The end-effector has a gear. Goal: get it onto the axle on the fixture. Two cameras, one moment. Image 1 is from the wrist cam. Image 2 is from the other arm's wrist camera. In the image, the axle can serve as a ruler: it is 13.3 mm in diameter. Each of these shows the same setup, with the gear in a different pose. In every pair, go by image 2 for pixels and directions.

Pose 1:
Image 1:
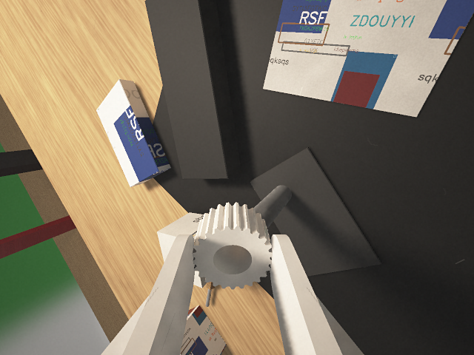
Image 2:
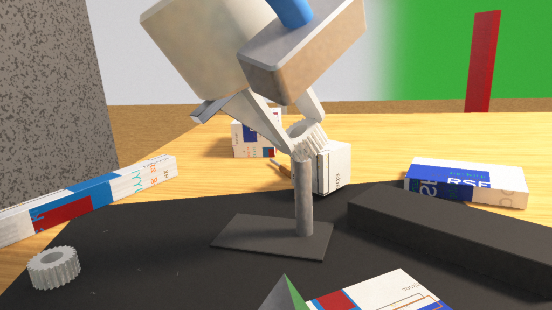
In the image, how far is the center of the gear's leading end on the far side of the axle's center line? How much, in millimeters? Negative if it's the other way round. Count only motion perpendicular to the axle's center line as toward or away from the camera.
-6.3
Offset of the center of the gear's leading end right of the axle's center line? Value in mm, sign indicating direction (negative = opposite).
5.1

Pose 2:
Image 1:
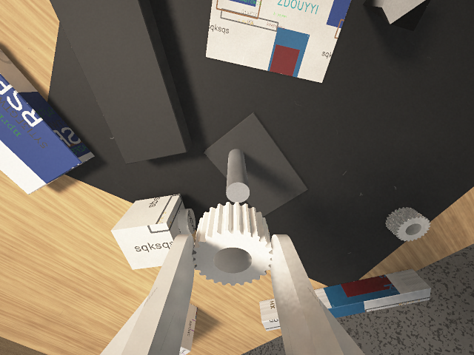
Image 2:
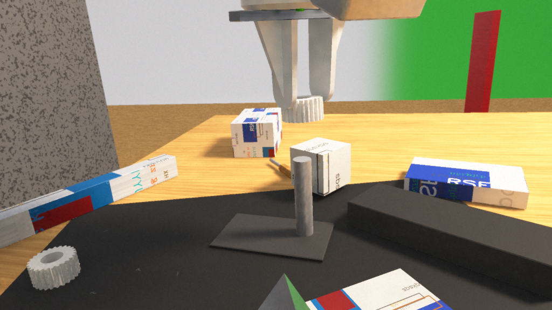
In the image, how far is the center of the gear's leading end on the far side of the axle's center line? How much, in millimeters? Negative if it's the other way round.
2.6
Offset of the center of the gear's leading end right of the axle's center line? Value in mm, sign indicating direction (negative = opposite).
1.6

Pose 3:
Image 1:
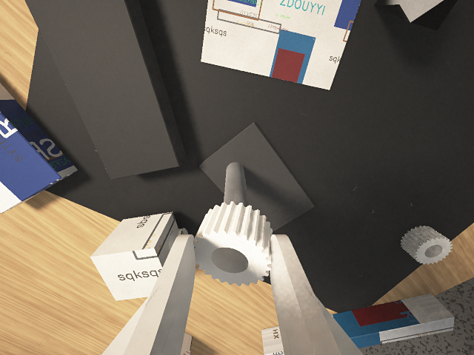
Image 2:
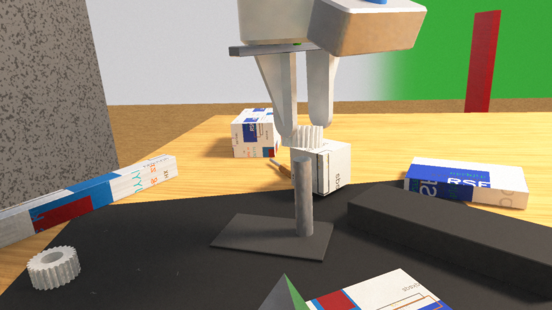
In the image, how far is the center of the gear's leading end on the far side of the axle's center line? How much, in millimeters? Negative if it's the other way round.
0.1
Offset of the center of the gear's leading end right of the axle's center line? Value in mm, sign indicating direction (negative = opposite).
0.0

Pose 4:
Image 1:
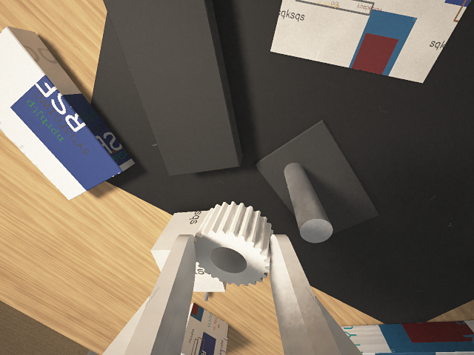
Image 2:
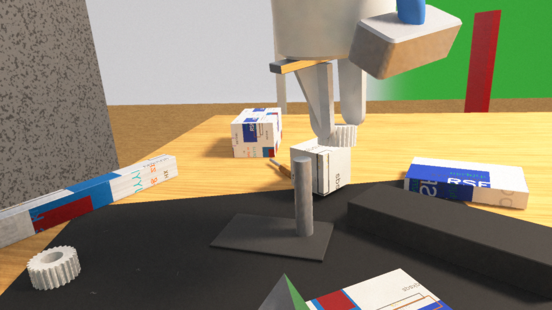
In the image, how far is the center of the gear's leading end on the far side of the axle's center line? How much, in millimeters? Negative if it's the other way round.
20.5
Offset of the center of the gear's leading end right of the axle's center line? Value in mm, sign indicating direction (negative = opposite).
25.8
